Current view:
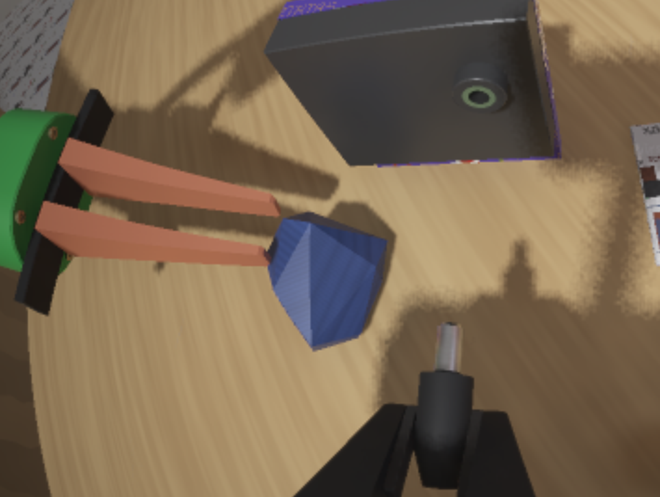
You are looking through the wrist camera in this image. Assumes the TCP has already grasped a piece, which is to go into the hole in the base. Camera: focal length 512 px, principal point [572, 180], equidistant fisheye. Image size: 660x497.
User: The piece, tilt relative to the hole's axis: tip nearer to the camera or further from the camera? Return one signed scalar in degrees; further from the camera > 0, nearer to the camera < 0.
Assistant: 0

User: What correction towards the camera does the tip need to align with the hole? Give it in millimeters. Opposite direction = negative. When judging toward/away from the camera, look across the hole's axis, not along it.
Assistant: -1.6

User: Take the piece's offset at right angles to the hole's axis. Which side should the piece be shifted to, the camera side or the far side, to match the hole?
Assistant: The far side, 1.6 mm.

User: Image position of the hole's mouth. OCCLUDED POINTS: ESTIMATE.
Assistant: [478, 97]

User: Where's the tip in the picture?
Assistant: [451, 324]

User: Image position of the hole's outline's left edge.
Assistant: [468, 95]

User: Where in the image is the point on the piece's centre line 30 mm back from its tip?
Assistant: [441, 467]

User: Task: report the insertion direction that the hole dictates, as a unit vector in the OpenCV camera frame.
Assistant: [0.00, -0.87, 0.50]

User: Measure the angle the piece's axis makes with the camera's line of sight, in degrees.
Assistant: 77°

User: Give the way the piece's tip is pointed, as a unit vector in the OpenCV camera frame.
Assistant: [0.01, -0.87, 0.50]

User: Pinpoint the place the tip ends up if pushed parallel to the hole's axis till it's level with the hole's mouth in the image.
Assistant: [476, 93]

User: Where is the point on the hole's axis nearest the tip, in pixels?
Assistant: [454, 326]
